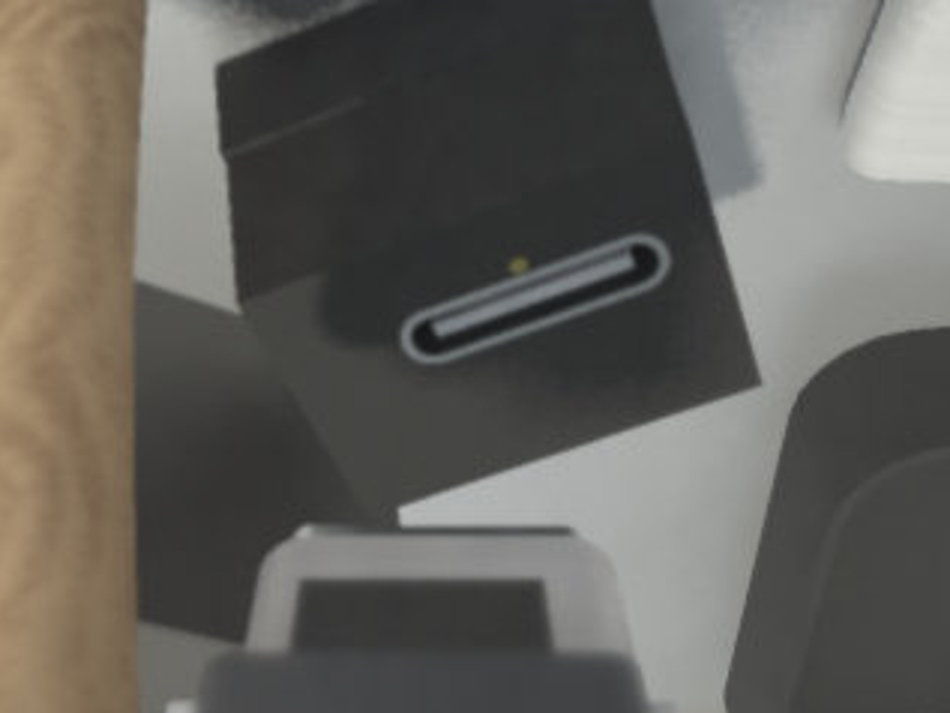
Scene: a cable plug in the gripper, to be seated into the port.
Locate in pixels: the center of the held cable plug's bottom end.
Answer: [437, 551]

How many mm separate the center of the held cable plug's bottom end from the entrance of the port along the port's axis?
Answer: 38.2 mm

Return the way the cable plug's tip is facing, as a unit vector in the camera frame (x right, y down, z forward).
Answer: [0.01, -0.51, 0.86]

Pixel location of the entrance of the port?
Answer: [533, 300]

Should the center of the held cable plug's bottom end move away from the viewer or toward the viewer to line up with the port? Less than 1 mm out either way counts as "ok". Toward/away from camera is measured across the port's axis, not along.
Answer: Away

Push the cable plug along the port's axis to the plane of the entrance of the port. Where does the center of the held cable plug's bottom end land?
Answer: [397, 298]

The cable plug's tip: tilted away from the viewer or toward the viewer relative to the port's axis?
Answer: Away

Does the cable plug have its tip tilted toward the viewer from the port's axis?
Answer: No

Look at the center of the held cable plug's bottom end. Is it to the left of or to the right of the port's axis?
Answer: Left

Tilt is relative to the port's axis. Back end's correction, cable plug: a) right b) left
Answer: a

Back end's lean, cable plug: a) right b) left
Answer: b

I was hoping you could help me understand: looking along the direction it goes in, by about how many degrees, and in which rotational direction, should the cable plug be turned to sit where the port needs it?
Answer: 22° counterclockwise

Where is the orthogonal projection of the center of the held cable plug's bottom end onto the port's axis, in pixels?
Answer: [590, 550]

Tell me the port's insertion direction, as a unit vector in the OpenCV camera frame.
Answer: [-0.11, -0.81, 0.58]
